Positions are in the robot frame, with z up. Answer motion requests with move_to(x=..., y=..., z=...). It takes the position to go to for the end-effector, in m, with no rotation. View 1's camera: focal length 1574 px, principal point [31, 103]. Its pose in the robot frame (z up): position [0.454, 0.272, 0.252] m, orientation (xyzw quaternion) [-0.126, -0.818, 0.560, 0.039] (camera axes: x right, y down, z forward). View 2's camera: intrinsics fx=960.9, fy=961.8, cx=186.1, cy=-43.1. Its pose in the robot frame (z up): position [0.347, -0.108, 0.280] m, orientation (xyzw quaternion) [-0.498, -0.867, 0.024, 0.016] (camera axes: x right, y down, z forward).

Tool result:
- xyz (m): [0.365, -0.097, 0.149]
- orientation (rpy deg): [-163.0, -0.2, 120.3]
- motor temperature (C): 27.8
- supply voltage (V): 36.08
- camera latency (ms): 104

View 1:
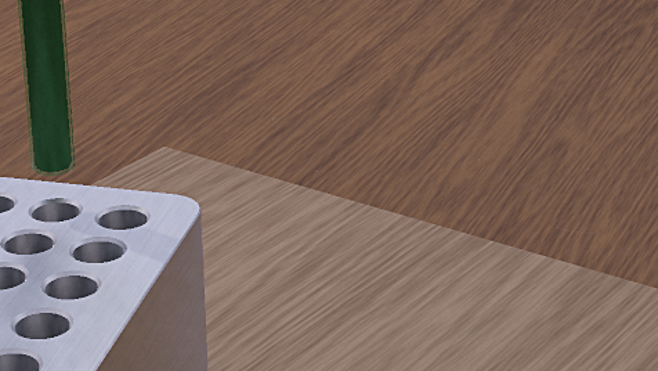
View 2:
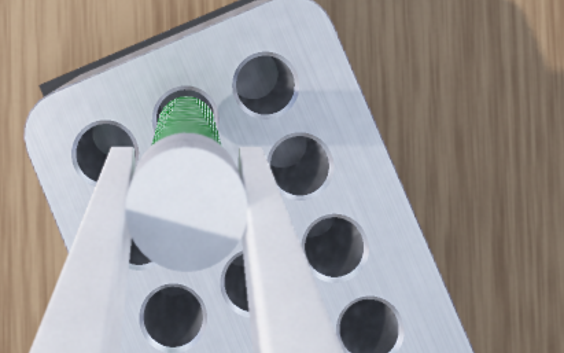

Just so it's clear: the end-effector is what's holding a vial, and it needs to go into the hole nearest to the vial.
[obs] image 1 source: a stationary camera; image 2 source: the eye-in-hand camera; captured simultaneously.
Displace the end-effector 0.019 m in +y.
move_to(x=0.365, y=-0.078, z=0.149)

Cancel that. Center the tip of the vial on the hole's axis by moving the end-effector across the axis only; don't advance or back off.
move_to(x=0.365, y=-0.097, z=0.149)
